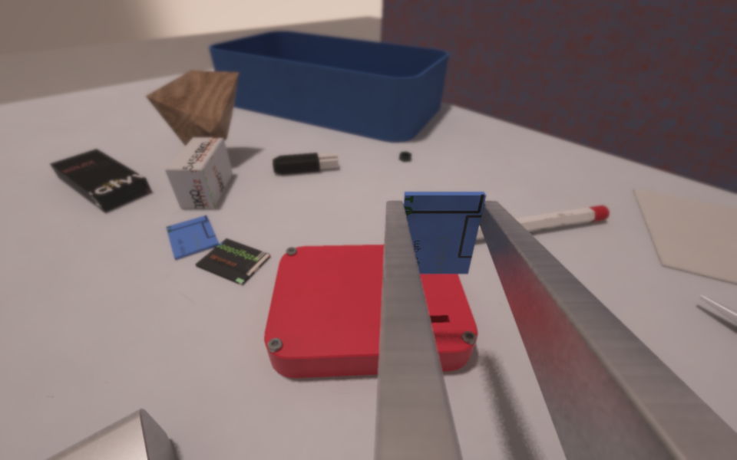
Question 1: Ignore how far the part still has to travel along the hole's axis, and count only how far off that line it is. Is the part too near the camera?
Yes
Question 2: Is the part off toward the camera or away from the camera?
toward the camera
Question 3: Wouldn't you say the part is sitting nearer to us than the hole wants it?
Yes
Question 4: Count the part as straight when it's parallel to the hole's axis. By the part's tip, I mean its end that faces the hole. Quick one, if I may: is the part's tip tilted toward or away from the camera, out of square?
Toward
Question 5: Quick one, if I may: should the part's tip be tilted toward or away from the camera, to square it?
Away
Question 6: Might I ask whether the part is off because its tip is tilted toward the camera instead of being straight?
Yes
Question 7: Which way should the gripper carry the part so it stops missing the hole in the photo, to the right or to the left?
It should carry it to the left.
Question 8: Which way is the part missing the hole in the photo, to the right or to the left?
It's missing it to the right.
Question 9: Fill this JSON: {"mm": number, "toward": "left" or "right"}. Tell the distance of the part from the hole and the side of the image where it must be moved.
{"mm": 1.4, "toward": "left"}
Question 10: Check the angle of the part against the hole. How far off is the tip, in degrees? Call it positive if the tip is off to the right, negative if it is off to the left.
+3°
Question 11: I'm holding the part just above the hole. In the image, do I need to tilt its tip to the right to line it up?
No
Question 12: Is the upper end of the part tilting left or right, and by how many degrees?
Left, 3 degrees
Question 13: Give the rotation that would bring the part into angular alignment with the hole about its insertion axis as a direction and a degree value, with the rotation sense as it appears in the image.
anticlockwise 3 deg
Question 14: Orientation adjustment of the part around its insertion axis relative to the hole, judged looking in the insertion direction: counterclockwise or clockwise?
counterclockwise
